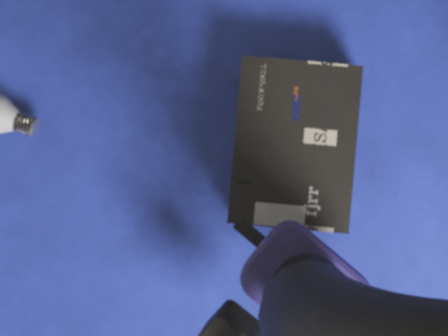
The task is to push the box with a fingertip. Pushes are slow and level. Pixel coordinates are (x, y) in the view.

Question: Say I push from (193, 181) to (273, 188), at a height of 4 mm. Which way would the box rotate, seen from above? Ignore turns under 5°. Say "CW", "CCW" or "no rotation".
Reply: CCW
